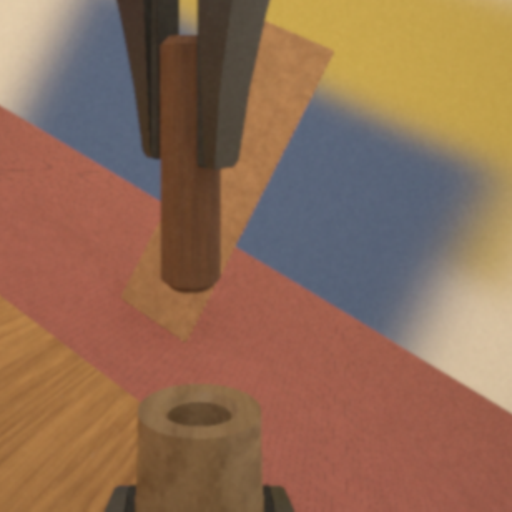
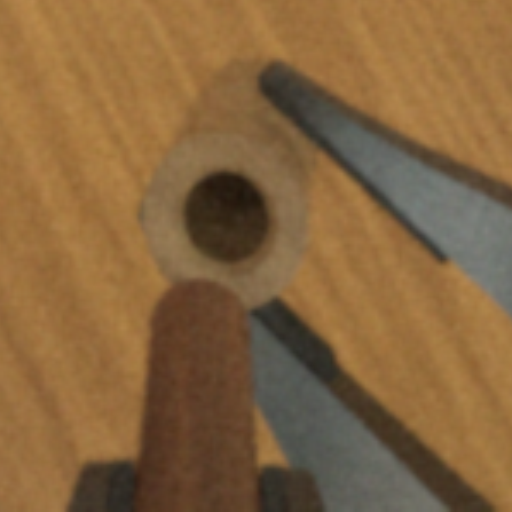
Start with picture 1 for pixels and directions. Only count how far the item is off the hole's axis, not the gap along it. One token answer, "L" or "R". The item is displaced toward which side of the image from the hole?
L
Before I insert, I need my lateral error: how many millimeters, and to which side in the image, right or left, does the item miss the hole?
1.5 mm, left
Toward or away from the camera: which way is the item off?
Toward the camera
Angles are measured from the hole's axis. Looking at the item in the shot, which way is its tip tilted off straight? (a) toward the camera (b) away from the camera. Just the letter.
b
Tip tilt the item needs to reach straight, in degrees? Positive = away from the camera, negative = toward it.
-11.0°
